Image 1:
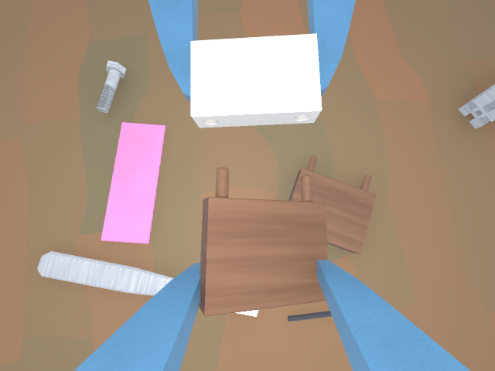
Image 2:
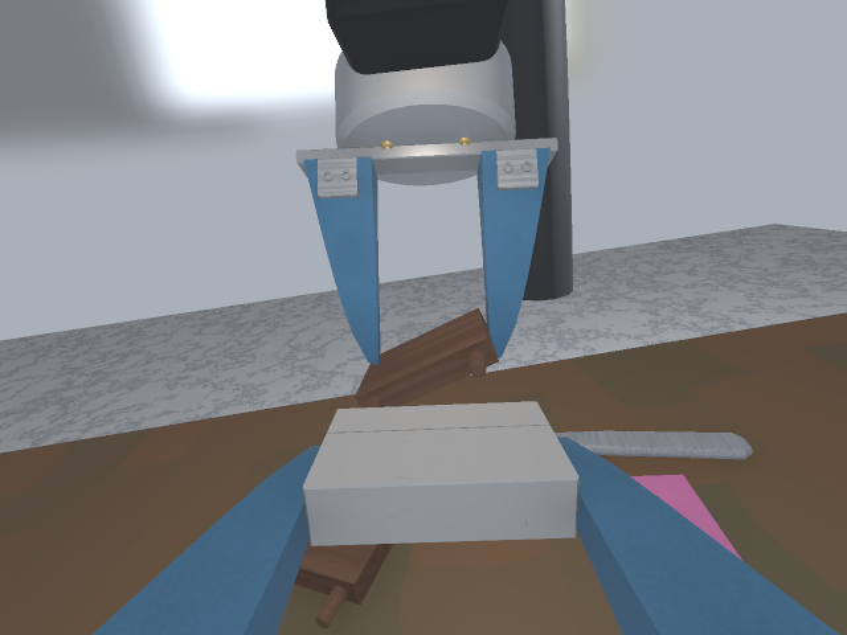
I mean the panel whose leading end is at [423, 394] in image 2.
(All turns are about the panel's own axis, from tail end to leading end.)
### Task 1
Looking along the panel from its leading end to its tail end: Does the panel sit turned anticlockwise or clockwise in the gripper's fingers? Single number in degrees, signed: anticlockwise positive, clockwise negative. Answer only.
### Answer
24
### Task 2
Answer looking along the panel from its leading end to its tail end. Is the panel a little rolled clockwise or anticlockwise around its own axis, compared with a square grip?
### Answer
Anticlockwise
